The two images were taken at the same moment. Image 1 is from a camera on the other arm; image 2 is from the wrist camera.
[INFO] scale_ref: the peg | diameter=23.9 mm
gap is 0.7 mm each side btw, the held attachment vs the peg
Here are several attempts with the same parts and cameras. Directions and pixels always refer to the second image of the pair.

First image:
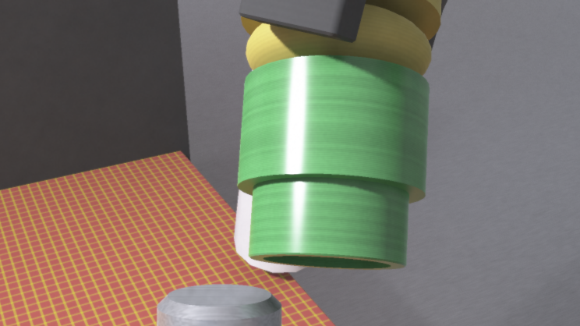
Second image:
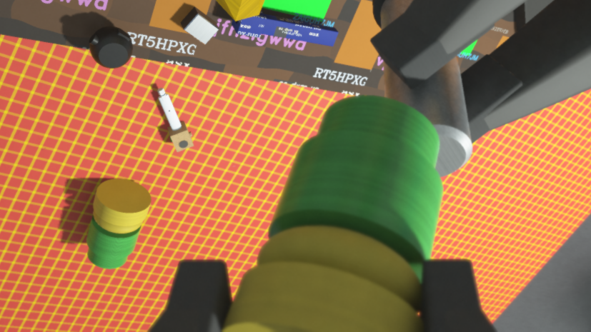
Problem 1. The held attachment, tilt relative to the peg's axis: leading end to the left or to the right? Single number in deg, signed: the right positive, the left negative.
+14

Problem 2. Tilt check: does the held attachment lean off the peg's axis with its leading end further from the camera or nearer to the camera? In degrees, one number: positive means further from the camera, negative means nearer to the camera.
-2

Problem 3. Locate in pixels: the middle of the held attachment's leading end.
(379, 135)

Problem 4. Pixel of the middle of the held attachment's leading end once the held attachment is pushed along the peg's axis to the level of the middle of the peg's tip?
(379, 120)

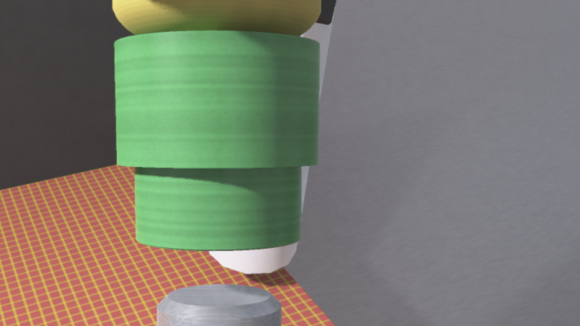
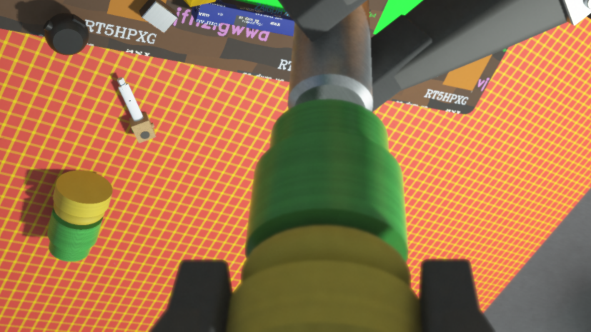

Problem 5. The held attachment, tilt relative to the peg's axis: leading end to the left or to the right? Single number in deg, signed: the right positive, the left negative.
0

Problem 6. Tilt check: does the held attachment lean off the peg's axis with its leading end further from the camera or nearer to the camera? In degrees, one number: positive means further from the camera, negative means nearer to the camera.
0

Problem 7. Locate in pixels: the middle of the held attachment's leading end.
(329, 139)

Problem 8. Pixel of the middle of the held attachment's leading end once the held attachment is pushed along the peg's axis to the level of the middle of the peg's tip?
(330, 110)

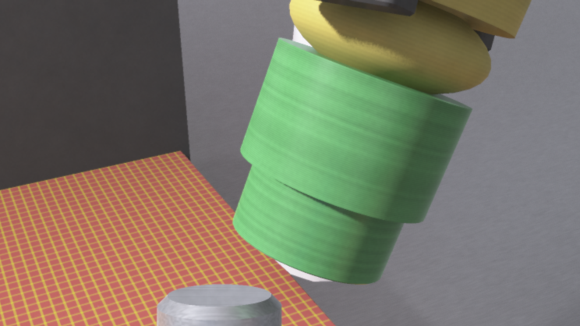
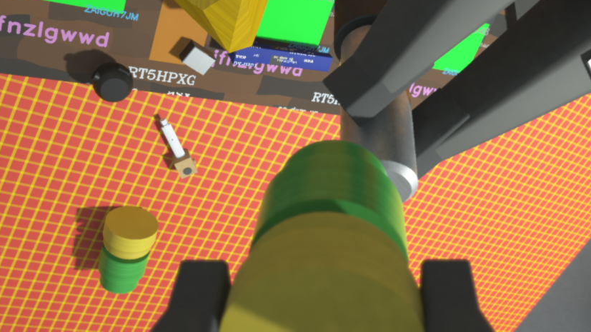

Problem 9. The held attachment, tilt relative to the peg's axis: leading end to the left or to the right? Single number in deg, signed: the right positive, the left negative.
+1

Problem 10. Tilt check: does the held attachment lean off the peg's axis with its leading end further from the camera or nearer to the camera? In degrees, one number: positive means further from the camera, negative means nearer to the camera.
+22

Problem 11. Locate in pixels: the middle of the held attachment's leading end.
(333, 188)

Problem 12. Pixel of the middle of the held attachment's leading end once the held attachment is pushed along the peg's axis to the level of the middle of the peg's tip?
(334, 165)
